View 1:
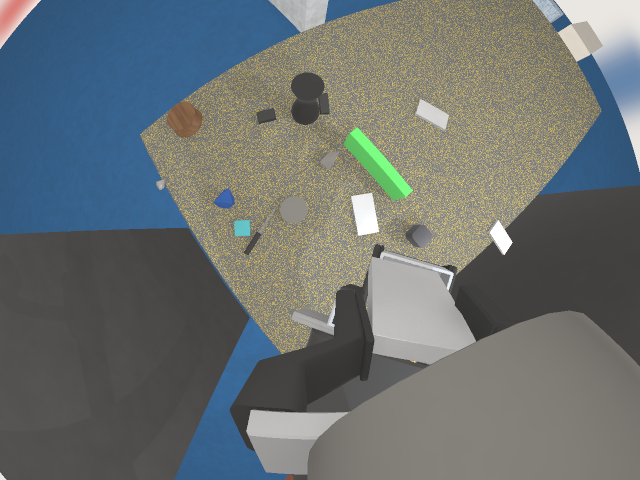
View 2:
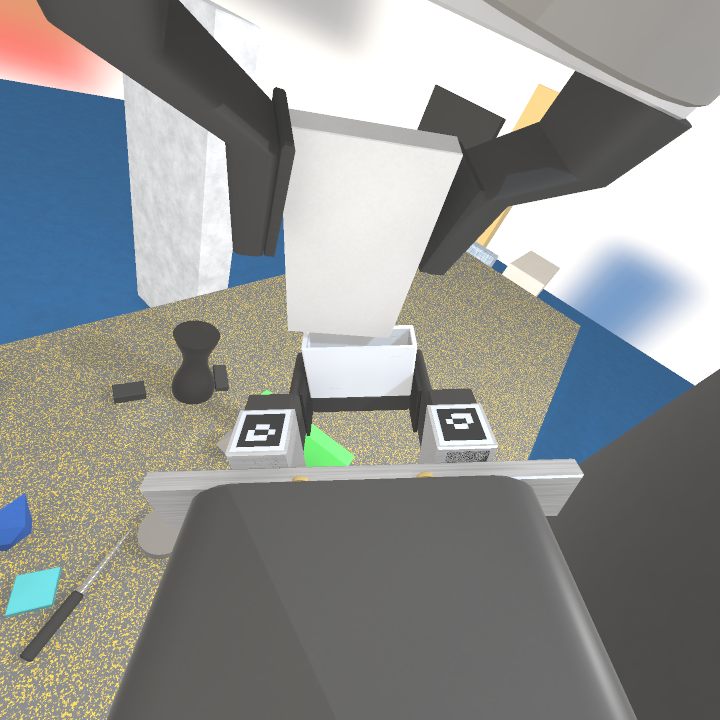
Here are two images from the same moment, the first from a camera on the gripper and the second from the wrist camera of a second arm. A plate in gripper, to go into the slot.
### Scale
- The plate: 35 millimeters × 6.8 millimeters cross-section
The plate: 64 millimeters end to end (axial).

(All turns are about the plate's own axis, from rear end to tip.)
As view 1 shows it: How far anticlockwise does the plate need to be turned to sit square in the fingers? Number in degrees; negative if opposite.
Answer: +11

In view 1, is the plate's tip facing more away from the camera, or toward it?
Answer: away

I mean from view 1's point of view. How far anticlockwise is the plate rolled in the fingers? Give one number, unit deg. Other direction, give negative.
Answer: -11

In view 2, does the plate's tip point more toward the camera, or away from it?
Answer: away
